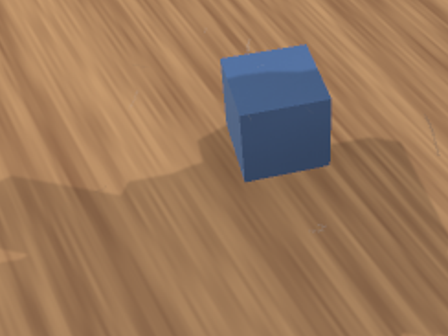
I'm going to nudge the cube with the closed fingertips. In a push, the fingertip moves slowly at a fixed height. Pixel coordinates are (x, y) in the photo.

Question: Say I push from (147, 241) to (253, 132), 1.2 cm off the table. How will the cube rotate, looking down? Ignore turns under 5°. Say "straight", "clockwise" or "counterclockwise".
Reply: straight
